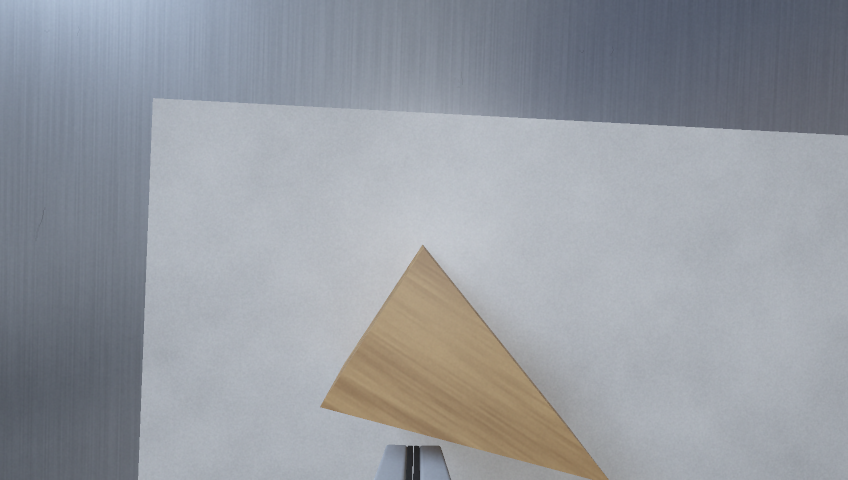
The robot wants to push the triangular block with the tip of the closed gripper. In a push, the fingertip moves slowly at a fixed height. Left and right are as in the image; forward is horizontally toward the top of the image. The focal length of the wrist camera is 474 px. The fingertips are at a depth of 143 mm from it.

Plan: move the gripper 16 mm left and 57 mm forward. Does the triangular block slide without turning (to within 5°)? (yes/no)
no

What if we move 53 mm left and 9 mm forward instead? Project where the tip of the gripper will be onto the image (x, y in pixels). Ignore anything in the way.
[234, 449]
